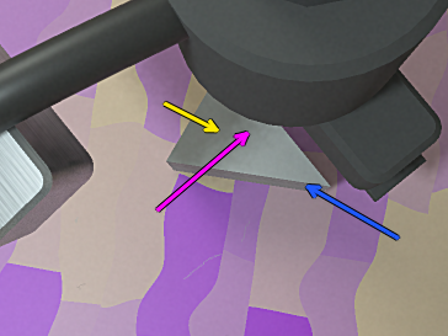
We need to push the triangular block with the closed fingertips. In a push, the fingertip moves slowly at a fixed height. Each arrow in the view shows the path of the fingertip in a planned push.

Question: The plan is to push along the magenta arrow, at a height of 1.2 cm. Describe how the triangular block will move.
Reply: It slides, and turns clockwise by about 45° (seen from above).
